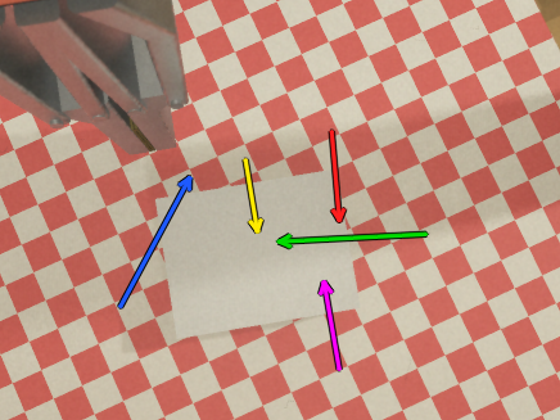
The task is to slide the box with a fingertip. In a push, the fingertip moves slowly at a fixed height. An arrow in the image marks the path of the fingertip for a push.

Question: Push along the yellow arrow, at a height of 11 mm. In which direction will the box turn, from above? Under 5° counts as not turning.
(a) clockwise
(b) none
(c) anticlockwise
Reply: b
